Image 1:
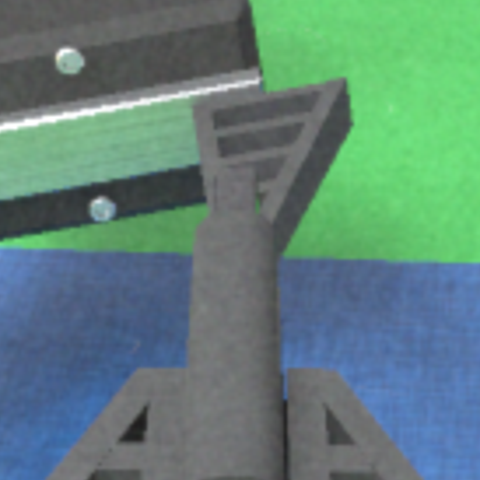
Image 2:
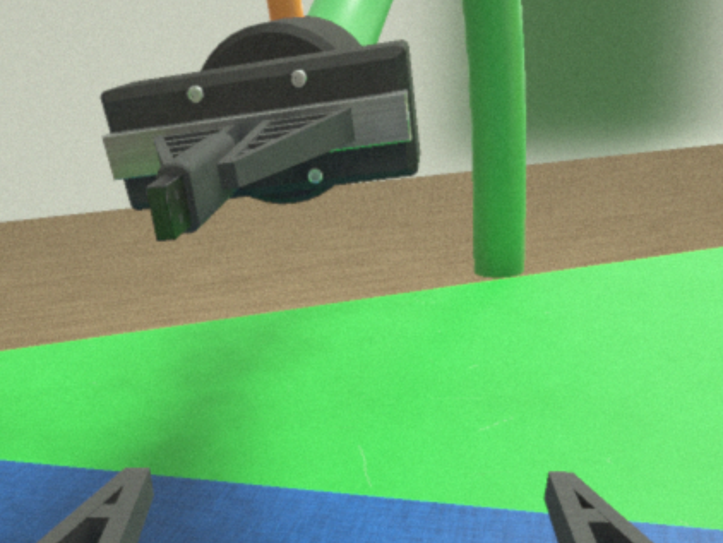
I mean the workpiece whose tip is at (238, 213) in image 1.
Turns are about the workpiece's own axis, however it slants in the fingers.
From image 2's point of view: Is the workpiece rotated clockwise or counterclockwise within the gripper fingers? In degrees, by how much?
4° clockwise
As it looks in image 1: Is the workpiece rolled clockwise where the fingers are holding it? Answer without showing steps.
No
